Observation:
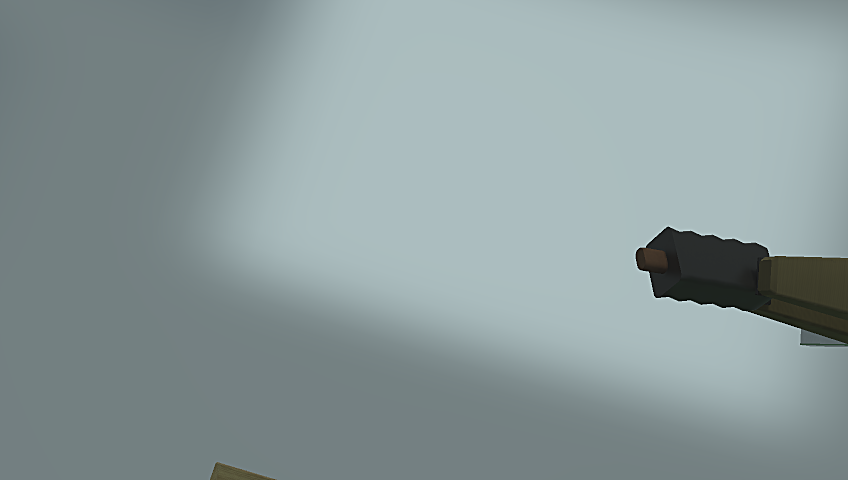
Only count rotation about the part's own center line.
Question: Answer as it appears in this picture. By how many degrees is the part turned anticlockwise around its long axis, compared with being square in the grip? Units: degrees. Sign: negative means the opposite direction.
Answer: 26
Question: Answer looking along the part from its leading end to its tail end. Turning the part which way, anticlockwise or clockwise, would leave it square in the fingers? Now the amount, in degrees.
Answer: 26 deg clockwise
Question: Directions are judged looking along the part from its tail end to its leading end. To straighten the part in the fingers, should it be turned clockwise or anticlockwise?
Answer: Anticlockwise
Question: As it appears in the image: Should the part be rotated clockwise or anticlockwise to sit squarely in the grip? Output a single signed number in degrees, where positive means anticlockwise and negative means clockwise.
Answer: -26
